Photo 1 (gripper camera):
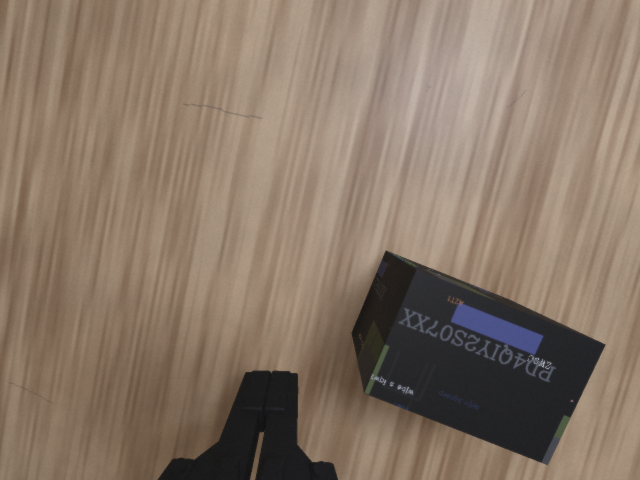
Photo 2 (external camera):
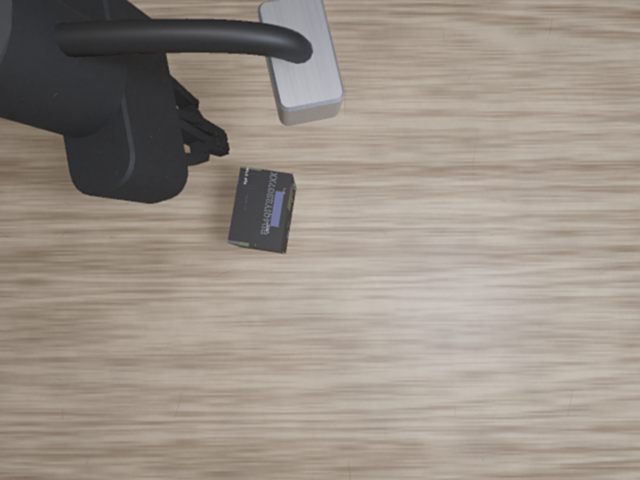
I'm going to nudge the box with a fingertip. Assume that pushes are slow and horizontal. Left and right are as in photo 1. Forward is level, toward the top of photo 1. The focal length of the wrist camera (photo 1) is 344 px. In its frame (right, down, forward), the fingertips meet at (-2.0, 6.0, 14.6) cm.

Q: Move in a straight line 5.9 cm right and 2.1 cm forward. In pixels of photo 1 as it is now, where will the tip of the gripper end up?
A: (412, 334)

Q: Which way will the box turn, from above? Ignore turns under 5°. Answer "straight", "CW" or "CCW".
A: CW
